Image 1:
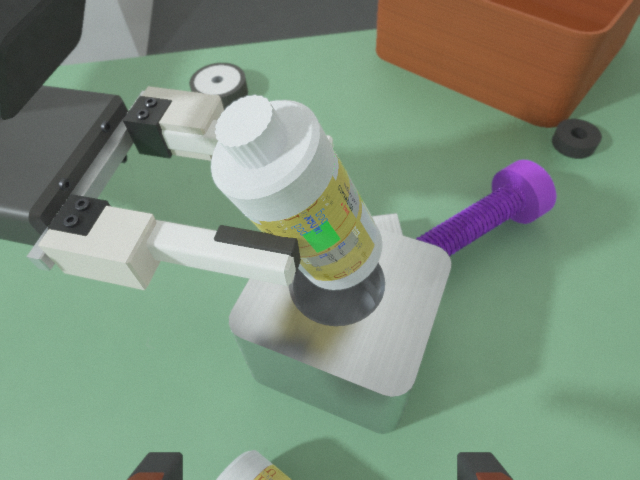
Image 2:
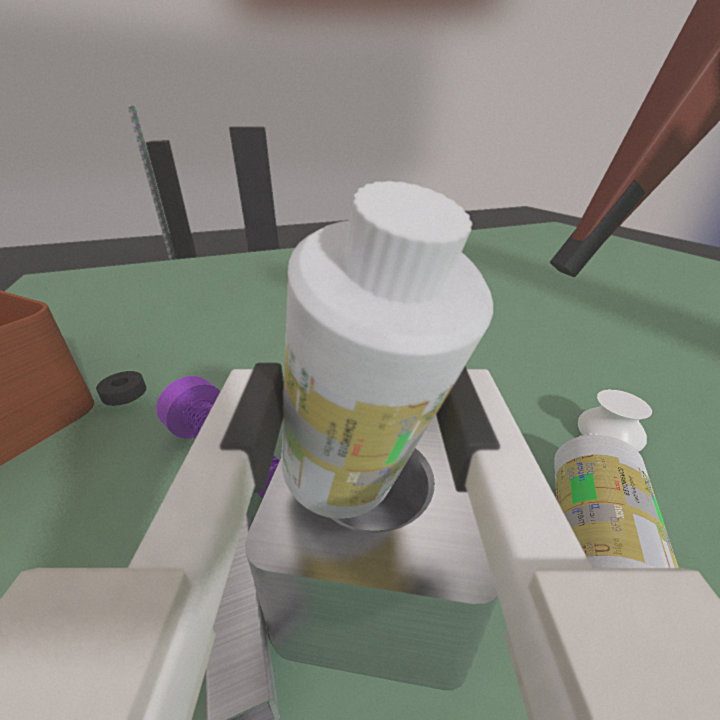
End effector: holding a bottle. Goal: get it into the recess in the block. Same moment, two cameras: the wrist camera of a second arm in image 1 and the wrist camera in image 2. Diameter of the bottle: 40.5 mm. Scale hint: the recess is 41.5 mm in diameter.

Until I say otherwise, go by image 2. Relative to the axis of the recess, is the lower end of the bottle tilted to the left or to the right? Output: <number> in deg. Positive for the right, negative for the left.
-10

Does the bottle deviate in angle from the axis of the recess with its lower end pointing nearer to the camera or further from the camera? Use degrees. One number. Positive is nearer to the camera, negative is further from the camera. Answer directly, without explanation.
-17

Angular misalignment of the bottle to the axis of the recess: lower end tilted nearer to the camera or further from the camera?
Further
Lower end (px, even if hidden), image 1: (341, 251)
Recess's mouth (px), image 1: (336, 281)
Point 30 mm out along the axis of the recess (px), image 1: (335, 246)
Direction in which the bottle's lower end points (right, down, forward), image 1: [0.36, 0.45, 0.82]
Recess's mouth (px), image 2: (372, 475)
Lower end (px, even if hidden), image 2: (338, 461)
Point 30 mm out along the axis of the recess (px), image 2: (374, 413)
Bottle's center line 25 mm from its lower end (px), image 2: (349, 425)
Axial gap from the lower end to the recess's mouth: 7.7 mm
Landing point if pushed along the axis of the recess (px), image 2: (339, 476)
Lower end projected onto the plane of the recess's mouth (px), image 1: (341, 259)

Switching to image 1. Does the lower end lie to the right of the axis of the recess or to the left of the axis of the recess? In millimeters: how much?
2.7 mm right
